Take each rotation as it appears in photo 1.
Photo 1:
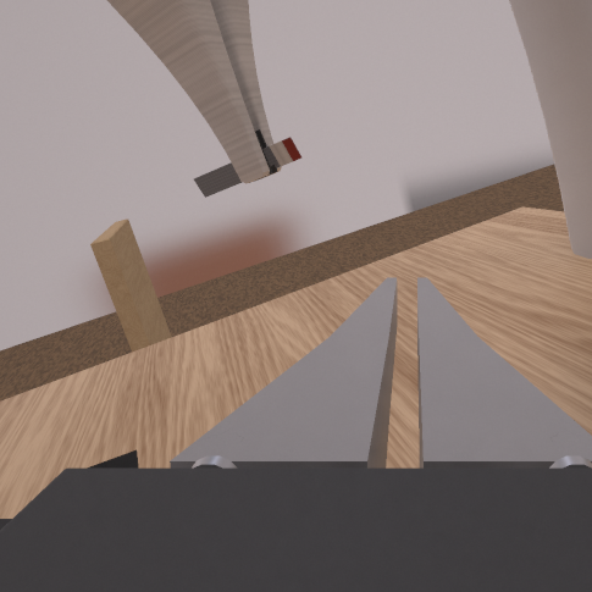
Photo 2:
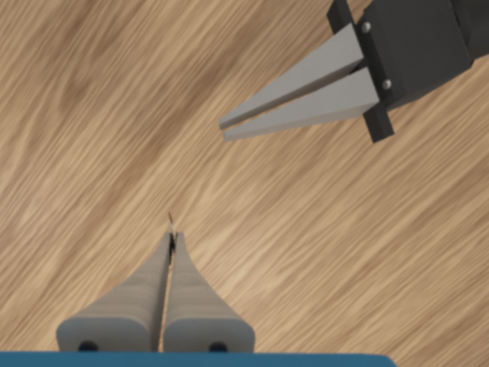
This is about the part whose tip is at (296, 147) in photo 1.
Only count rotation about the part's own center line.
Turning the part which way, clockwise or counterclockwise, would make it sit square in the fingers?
clockwise
